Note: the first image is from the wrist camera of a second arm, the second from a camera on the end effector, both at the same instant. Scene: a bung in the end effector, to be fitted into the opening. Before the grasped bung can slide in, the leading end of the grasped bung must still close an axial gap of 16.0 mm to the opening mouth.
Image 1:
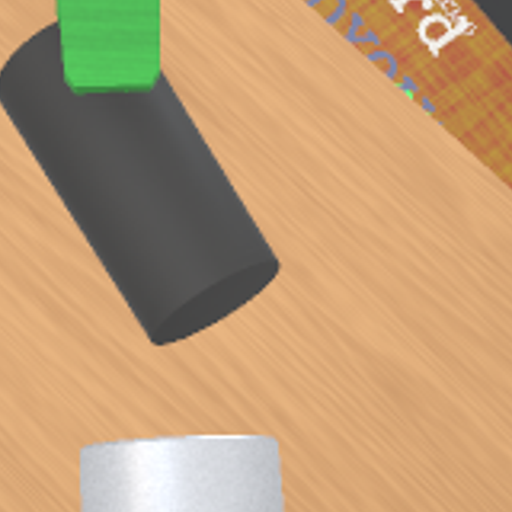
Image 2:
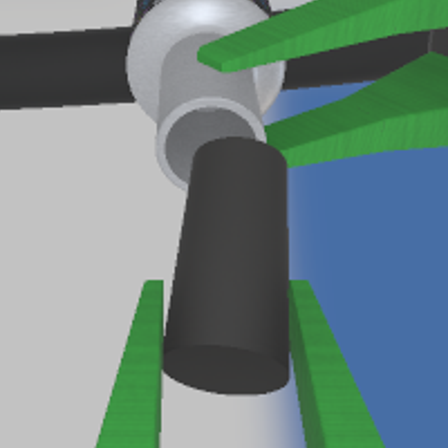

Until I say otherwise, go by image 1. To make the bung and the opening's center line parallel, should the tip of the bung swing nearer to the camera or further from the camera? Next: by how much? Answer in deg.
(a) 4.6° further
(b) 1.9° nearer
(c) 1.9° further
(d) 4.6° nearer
a
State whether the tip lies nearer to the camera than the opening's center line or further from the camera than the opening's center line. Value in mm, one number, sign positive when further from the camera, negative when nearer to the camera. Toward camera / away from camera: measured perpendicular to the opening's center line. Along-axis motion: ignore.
-5
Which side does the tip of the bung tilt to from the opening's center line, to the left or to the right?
right
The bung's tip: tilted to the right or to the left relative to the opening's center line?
right
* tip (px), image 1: (216, 303)
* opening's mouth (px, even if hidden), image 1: (178, 443)
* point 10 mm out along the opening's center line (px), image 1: (173, 360)
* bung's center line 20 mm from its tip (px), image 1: (134, 172)
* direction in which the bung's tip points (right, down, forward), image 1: [0.49, 0.80, -0.35]
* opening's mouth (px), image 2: (211, 148)
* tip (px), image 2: (239, 164)
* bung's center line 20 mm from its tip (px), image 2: (232, 261)
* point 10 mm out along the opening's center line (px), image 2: (212, 172)
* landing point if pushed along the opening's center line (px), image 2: (234, 126)
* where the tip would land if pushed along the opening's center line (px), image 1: (225, 438)
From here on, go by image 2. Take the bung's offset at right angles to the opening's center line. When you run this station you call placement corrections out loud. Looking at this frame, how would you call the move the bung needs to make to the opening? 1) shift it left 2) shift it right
1
